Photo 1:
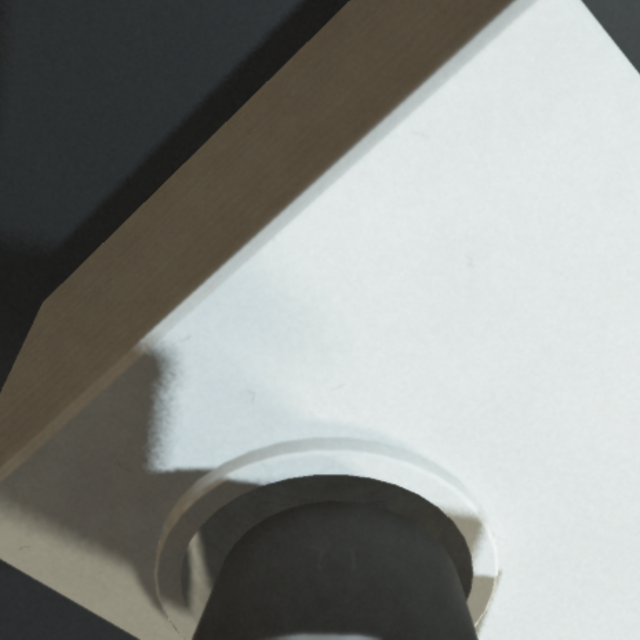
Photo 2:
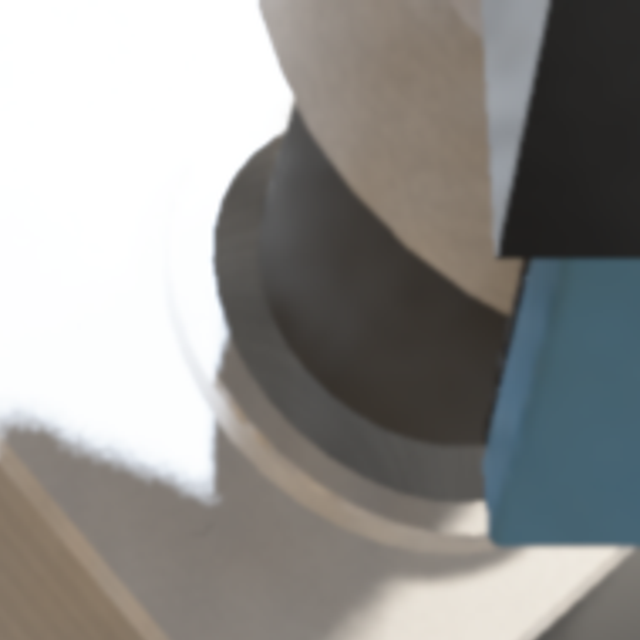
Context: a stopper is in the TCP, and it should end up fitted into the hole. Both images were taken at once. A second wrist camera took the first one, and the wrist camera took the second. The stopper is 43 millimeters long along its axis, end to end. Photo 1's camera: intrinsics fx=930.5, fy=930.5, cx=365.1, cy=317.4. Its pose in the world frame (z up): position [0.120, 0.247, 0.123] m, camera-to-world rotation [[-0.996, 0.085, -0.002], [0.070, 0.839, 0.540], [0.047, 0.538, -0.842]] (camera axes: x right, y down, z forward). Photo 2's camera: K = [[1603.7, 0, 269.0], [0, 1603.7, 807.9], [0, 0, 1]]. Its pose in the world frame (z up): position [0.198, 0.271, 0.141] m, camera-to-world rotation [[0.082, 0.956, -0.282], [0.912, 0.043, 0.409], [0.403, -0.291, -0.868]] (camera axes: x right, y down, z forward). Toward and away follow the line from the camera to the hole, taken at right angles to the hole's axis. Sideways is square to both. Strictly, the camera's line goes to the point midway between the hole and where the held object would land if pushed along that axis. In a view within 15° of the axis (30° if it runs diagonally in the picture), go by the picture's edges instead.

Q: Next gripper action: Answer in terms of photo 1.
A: Swing the stopper's tail end 3.0° right and 6.4° to the far side, pivoting on its leading end. Shift the stopper 1 mm left and 1 mm to the near side. Then guide it straight in.
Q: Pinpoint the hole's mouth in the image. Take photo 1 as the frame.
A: x=328, y=583
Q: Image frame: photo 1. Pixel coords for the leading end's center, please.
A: x=338, y=599
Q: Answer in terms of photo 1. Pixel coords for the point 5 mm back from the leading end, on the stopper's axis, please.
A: x=337, y=632
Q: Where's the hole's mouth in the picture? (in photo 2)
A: x=412, y=305
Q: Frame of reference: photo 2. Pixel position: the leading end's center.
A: x=430, y=280
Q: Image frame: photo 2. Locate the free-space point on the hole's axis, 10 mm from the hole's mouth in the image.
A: x=480, y=226
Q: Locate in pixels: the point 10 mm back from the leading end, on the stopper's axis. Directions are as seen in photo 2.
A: x=486, y=202
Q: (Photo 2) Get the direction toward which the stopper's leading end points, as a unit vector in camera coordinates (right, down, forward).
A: [-0.30, 0.25, 0.92]
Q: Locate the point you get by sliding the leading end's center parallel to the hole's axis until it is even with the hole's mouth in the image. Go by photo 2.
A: x=419, y=294
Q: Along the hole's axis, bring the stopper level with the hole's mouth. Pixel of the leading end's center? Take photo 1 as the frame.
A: x=338, y=587
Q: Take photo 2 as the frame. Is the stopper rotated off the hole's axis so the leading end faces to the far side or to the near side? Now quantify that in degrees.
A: far side, 6.1°
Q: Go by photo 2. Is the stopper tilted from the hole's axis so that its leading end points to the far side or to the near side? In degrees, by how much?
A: far side, 6.1°
